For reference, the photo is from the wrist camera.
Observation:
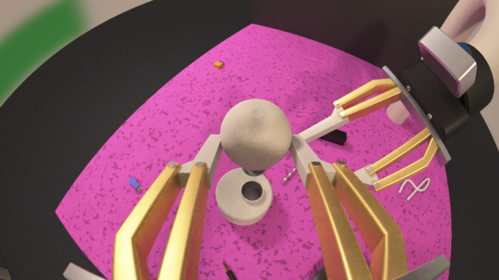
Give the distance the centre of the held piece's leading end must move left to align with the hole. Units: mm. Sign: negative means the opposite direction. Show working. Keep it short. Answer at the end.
Leading end at [254, 164], hole at [252, 190]
Gap along the axis ≈ 64.1 mm
Pushed straight in, it lands at [249, 189]
Its miss has a component of 2.9 px left
Scale that way ≈ 0.8 px/mm
Offset = 2.9 / 0.8 = 3.6 mm
Answer: -3.6

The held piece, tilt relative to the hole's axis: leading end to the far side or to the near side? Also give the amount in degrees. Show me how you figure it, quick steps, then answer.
If it were straight, the held piece would be seen about 30° from end-on
It's seen about 22° from end-on
Its rear end leans 30 - 22 = 8° to the near side, so its leading end points to the far side
Answer: far side, 8°
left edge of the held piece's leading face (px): [242, 162]
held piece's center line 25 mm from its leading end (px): [254, 153]
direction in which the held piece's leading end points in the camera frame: [0.00, 0.48, 0.88]
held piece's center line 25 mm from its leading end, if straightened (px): [256, 150]
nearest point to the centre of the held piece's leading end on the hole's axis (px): [257, 166]
